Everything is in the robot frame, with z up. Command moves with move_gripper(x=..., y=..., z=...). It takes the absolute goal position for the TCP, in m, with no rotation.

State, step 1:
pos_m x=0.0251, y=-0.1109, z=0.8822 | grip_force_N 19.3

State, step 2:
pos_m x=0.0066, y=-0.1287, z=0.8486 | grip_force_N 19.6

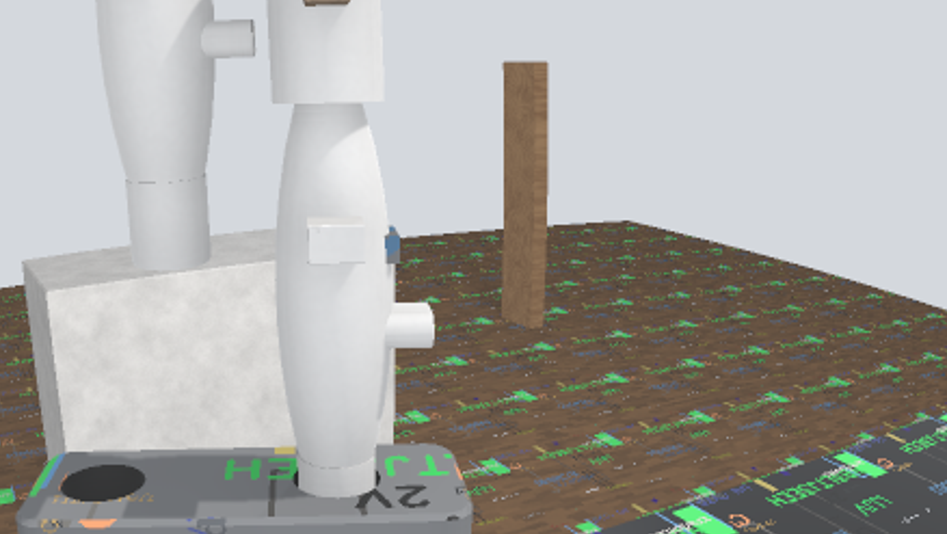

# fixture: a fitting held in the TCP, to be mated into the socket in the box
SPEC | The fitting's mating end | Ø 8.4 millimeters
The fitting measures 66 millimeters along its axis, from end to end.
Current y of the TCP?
-0.1287 m

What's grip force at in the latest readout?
19.6 N

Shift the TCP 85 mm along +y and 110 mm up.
move_gripper(x=0.0066, y=-0.0437, z=0.9586)
